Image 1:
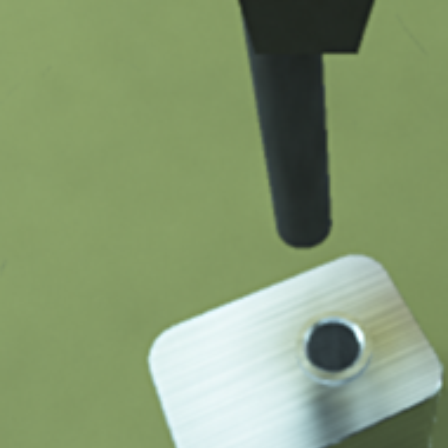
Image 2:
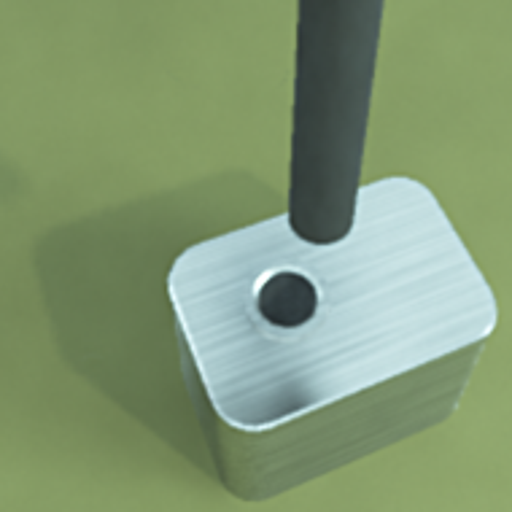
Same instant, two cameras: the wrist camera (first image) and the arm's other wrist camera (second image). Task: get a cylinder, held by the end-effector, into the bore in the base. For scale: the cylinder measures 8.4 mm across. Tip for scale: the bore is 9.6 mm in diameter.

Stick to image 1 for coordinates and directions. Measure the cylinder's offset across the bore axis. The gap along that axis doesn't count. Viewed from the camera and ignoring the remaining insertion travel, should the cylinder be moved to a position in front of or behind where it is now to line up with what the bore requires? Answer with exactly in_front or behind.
in_front

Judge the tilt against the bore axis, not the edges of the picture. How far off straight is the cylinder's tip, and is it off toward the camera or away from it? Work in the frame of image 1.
4°, away from the camera
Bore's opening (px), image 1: [333, 344]
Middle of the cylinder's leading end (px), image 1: [304, 224]
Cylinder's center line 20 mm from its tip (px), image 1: [295, 146]
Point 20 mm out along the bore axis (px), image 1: [330, 285]
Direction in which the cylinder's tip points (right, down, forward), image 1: [0.05, 0.57, 0.82]
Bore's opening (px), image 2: [287, 296]
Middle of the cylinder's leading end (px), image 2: [320, 217]
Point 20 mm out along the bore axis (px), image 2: [291, 229]
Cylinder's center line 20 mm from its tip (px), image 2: [330, 110]
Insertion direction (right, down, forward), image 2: [-0.05, 0.63, 0.78]
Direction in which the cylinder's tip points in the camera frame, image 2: [-0.05, 0.69, 0.73]
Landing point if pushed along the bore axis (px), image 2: [310, 324]
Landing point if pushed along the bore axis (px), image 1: [313, 321]

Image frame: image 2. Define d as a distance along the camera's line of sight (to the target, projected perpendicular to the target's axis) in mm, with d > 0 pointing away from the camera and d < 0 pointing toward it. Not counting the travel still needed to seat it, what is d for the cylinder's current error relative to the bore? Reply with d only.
-4.3

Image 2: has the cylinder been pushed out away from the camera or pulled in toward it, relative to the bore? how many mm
pulled in toward the camera, 4.3 mm
